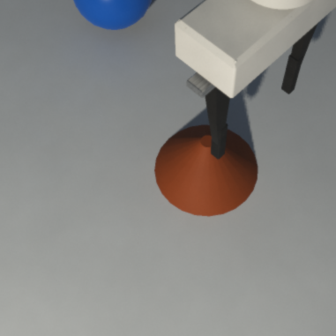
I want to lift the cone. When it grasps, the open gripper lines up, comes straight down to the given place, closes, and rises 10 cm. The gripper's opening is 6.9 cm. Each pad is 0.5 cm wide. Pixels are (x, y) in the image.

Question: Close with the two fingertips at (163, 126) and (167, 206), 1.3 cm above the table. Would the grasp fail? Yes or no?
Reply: Yes
